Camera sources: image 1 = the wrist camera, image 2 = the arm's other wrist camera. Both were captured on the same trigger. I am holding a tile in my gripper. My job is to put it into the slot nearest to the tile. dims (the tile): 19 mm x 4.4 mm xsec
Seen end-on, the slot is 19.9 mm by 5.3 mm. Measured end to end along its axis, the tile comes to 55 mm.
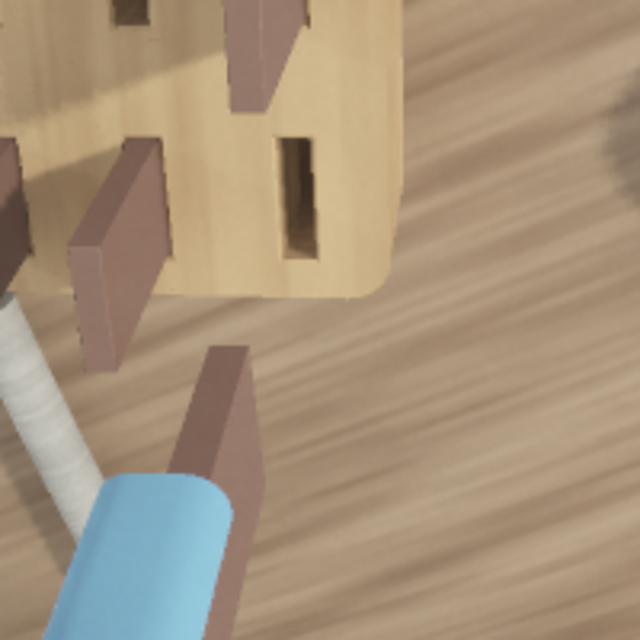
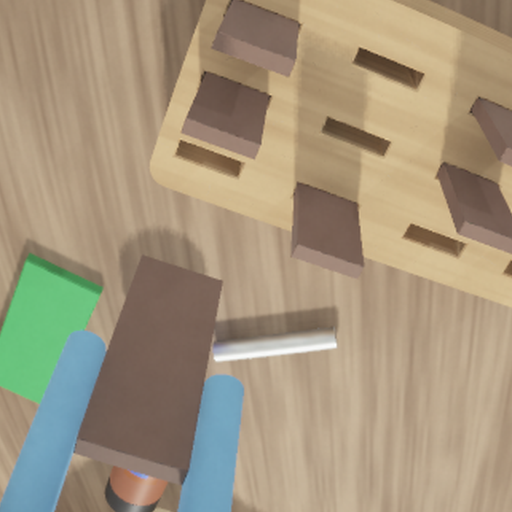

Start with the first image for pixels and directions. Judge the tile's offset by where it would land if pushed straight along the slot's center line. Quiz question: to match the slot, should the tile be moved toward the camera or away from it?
Away from it
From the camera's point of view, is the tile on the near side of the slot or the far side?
The near side.
